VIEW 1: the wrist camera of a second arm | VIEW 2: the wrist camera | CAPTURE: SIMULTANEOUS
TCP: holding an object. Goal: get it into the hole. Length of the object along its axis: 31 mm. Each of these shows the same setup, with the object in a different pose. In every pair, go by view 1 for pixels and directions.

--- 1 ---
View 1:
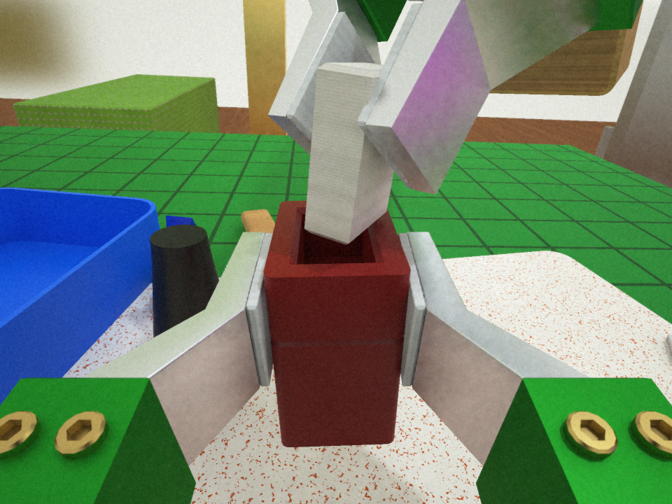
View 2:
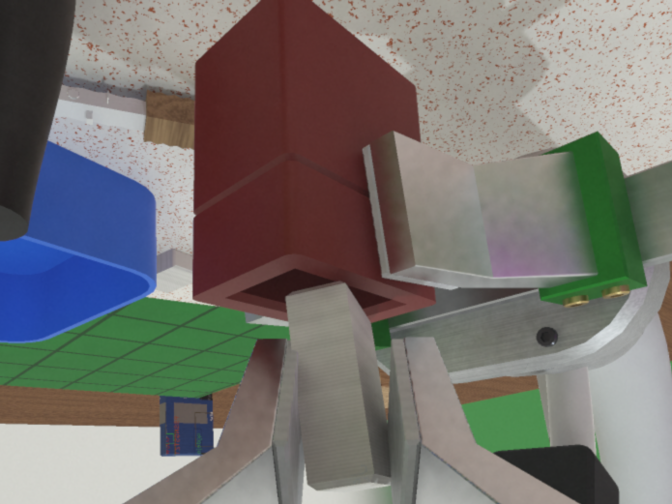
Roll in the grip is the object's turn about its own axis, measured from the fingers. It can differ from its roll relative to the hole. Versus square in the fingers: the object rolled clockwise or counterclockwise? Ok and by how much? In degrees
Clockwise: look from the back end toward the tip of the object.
Counterclockwise, 14°

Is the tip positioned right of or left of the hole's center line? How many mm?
Right, 2.9 mm

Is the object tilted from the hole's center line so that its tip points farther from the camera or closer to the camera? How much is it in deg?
0°

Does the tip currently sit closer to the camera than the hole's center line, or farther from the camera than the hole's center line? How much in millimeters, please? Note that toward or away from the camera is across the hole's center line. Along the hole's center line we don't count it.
Farther, 0.4 mm

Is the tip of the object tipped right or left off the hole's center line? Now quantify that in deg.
Left, 7°

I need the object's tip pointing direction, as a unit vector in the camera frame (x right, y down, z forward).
[-0.11, 0.87, 0.47]

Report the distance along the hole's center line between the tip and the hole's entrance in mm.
1.6 mm

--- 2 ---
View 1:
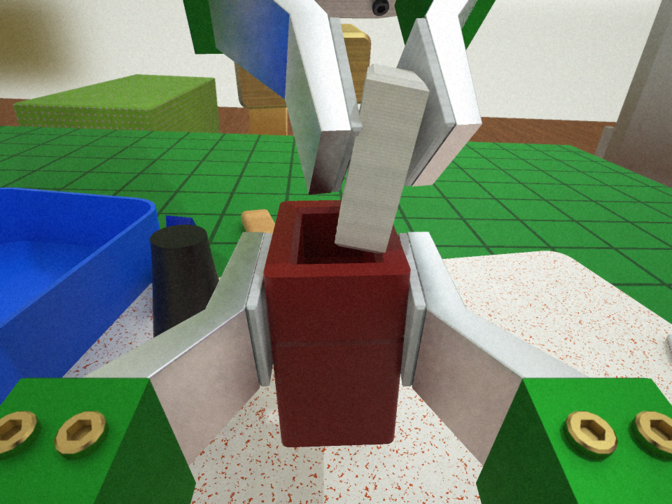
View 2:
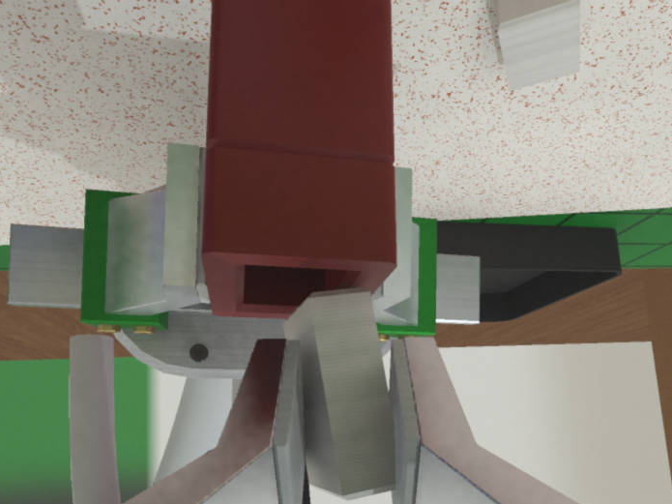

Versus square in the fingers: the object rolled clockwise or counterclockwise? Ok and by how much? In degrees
Clockwise, 17°

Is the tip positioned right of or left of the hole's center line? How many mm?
Right, 5.5 mm

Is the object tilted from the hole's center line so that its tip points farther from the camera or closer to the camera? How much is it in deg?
Farther, 1°

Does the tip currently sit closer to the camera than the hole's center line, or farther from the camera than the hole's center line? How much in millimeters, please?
Closer, 1.0 mm

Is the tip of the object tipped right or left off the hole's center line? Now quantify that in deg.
Left, 10°

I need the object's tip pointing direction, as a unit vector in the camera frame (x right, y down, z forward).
[-0.17, 0.85, 0.49]

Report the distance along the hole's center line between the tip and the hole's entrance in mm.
1.0 mm

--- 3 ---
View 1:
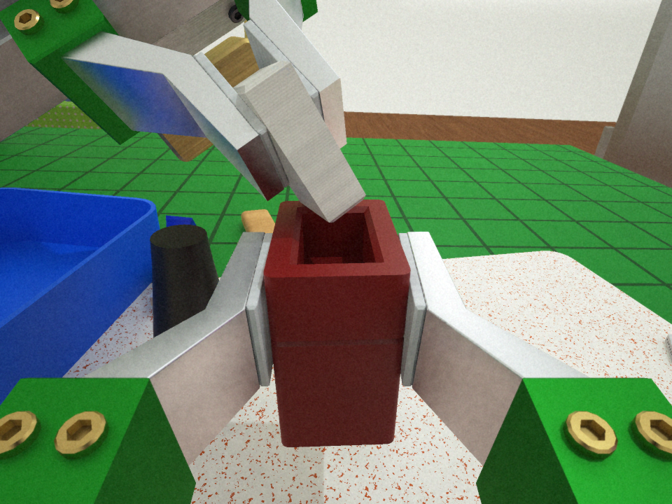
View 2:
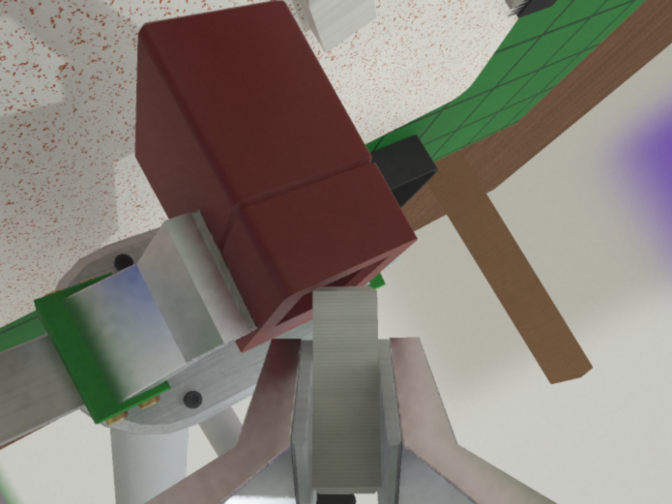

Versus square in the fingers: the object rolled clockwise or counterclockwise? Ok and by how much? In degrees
0°

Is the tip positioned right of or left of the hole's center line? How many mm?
Left, 0.4 mm

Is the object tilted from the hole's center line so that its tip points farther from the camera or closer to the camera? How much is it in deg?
Farther, 4°

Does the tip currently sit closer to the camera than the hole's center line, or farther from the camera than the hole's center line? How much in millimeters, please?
Farther, 8.7 mm

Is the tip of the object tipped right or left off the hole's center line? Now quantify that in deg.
Right, 29°

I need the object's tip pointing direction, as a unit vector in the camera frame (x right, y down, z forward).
[0.49, 0.73, 0.47]

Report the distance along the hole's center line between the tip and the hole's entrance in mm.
3.3 mm

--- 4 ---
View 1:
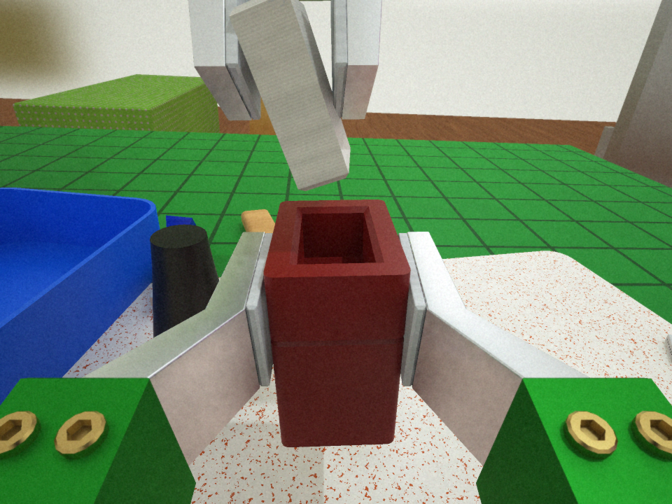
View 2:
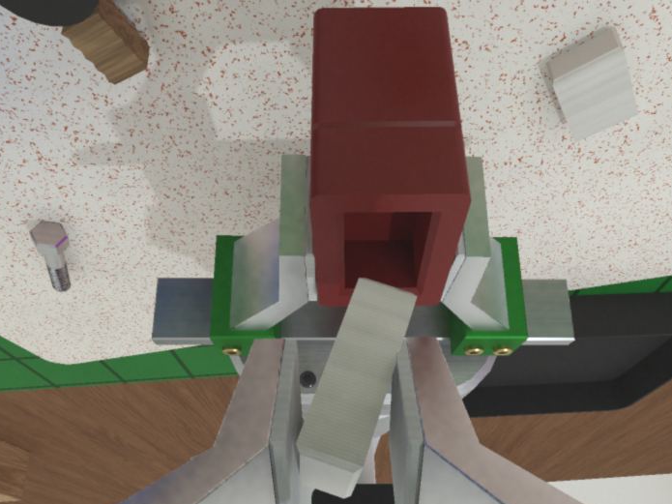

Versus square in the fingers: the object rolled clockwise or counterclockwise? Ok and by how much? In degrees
Clockwise, 5°

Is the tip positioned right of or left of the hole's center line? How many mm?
Left, 1.2 mm

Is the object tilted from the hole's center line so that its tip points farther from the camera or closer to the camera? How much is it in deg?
Closer, 3°

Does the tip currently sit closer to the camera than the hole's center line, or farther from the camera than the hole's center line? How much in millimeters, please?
Farther, 2.0 mm

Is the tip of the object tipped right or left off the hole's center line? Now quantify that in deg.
Right, 19°

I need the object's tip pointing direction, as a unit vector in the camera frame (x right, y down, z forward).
[0.33, 0.85, 0.42]

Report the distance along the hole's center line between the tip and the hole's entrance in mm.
12.8 mm

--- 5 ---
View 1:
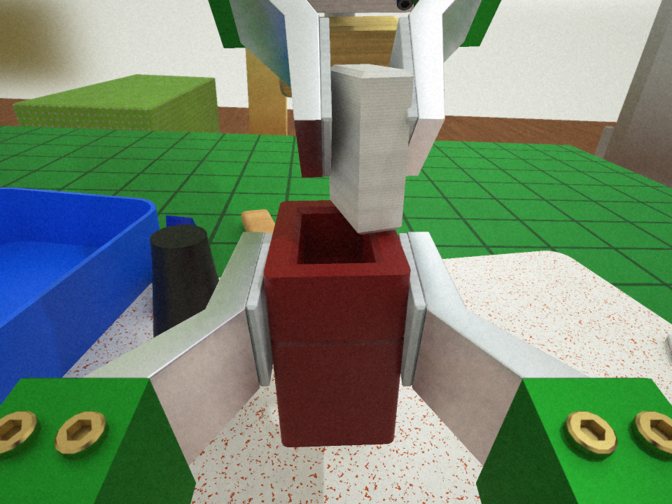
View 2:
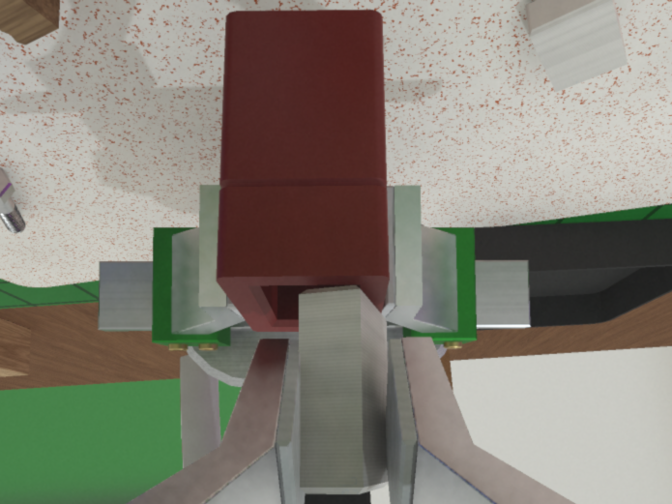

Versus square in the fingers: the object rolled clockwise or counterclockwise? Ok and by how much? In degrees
Counterclockwise, 15°

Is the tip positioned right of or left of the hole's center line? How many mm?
Right, 6.3 mm

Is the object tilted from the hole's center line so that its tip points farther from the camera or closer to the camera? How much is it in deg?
0°

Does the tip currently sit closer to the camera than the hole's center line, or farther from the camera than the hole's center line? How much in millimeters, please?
Farther, 6.8 mm

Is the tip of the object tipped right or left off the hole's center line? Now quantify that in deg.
0°

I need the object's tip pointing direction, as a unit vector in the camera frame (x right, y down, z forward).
[0.00, 0.88, 0.48]

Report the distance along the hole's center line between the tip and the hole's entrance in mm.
0.7 mm

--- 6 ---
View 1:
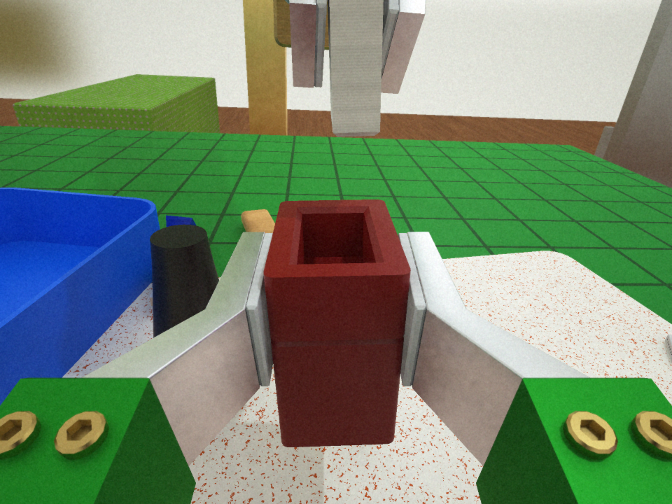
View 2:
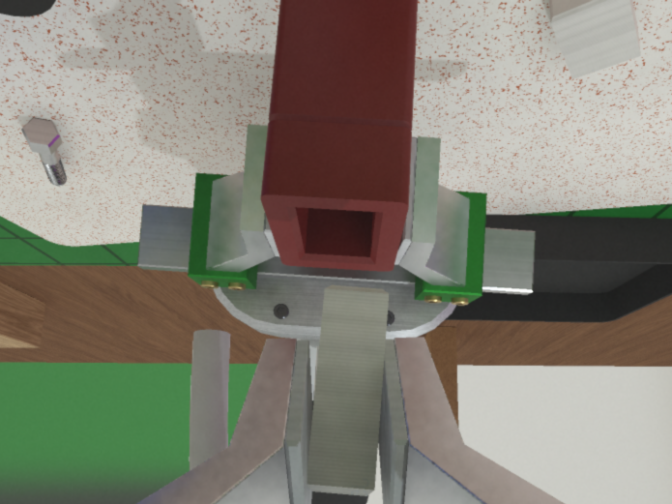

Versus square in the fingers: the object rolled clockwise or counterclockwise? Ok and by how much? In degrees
0°

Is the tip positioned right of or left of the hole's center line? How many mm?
Right, 4.1 mm

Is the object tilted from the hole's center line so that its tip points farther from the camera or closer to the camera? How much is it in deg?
0°

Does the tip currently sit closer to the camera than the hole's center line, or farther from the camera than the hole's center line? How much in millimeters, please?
Farther, 17.6 mm

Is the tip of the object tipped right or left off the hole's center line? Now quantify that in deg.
Right, 1°

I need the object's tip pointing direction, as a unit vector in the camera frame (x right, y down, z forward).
[0.03, 0.88, 0.48]

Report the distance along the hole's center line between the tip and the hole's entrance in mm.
18.4 mm
